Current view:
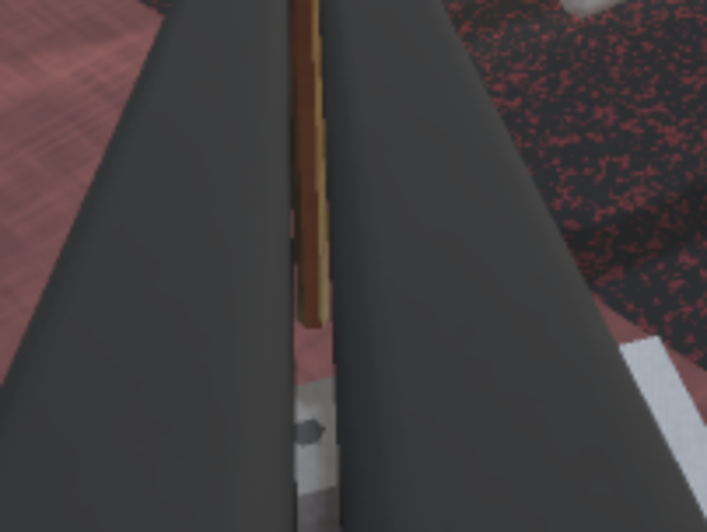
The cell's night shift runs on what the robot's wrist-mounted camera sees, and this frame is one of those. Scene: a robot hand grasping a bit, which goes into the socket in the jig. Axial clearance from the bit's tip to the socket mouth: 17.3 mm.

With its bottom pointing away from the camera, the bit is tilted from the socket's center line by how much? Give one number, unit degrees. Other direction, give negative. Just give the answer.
1
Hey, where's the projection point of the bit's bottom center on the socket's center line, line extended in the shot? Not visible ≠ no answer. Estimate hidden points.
[287, 304]
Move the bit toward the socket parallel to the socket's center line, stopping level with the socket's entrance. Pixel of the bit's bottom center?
[332, 450]
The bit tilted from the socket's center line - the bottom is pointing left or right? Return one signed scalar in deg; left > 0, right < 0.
6
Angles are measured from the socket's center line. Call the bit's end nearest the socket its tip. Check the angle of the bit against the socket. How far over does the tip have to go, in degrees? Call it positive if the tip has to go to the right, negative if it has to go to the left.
+6°
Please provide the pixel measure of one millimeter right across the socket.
9.0
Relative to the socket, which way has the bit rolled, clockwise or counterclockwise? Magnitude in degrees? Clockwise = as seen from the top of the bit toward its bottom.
Can't tell exactly from this view: probably between 17° clockwise and 17° counterclockwise. I'd look again from closer, or from another side.
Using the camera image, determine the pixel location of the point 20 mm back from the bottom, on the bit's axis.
[308, 161]
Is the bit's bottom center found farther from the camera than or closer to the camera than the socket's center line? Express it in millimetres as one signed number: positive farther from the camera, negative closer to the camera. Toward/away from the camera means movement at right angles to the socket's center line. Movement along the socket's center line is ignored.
-3
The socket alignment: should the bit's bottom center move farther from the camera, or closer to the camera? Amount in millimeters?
3 mm farther
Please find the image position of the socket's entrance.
[307, 432]
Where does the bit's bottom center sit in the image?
[312, 320]
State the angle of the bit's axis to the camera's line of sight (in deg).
49
